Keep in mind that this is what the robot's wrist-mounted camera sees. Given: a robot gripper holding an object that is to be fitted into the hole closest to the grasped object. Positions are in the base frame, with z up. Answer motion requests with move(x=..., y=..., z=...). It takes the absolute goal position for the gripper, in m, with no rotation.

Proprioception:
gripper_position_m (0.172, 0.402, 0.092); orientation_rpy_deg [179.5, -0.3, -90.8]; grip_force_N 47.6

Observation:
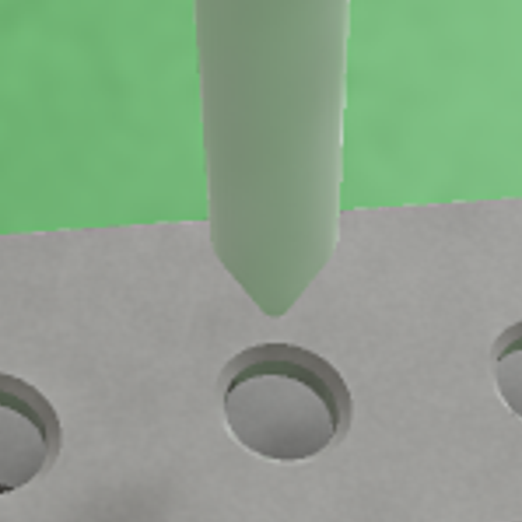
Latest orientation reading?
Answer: [179.5, -0.3, -90.8]
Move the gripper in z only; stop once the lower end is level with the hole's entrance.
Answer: move(x=0.172, y=0.402, z=0.080)
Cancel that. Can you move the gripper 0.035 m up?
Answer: move(x=0.172, y=0.402, z=0.127)
